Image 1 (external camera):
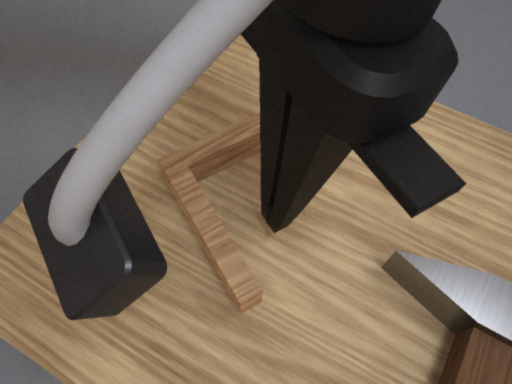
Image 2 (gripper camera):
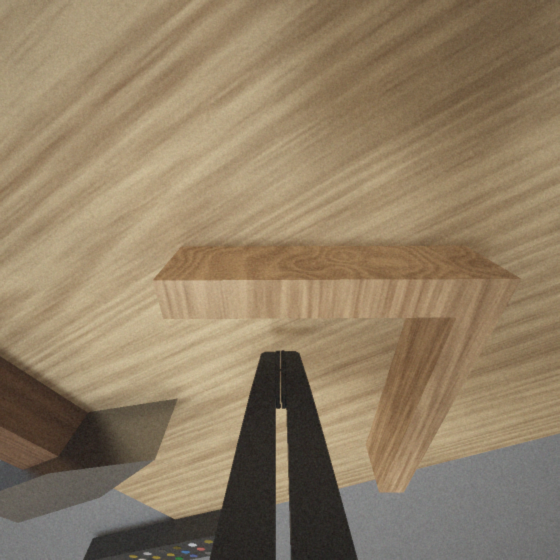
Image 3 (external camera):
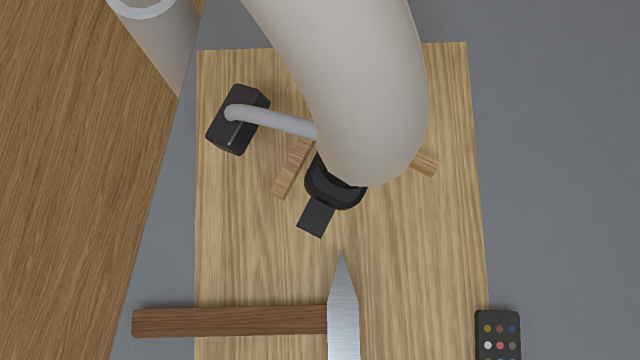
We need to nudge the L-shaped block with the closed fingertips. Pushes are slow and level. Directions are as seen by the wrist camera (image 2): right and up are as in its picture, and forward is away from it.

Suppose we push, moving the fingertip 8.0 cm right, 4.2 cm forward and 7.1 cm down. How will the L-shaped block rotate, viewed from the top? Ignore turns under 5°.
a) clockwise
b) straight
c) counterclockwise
c
